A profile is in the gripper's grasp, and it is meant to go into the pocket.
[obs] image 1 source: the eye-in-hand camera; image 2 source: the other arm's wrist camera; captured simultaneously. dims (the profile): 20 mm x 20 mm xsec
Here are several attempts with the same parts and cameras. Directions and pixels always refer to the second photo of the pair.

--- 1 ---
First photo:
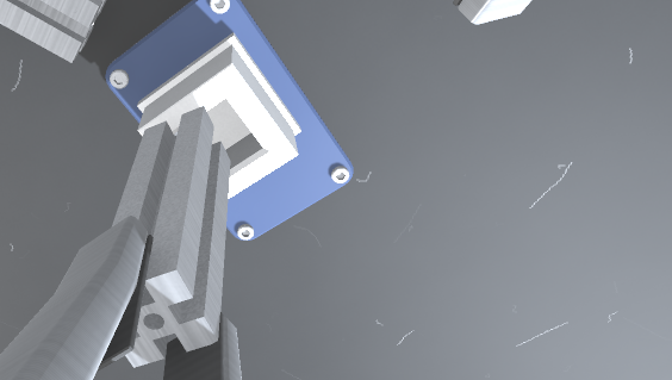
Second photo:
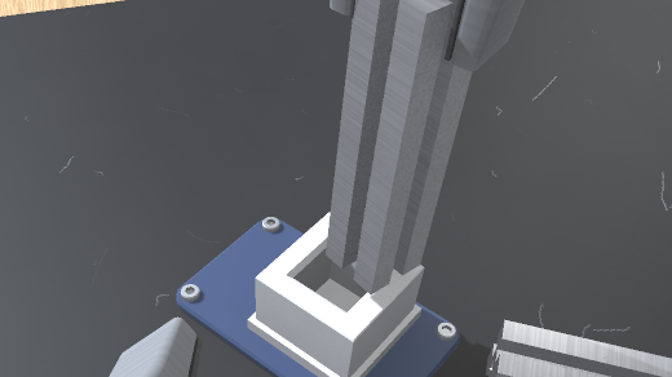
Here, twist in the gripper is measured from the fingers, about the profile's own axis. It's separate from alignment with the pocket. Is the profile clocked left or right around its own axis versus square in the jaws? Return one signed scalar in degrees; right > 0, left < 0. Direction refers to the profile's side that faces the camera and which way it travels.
-12
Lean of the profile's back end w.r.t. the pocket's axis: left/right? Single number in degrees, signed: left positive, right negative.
-1

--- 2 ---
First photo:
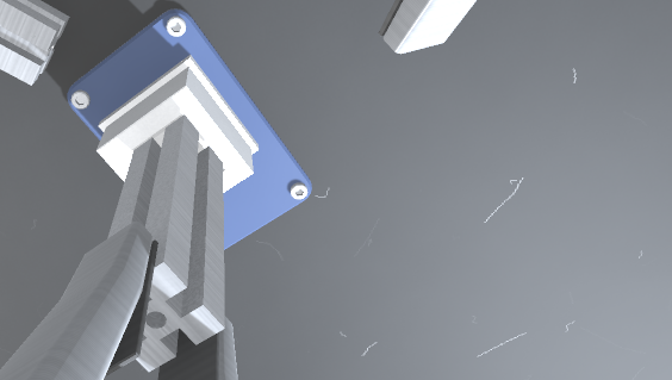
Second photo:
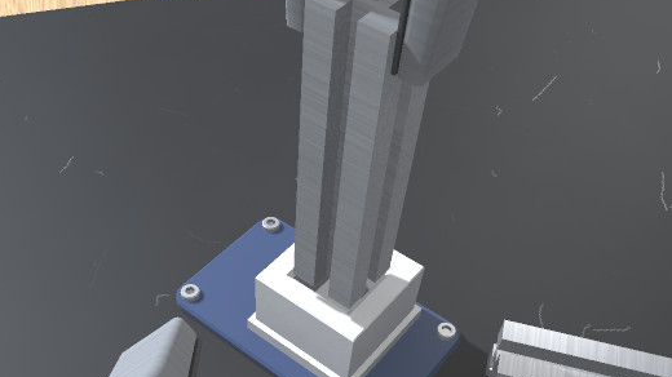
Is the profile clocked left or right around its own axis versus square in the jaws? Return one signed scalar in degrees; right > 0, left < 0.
0
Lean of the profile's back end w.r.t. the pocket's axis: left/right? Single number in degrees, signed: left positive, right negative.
0
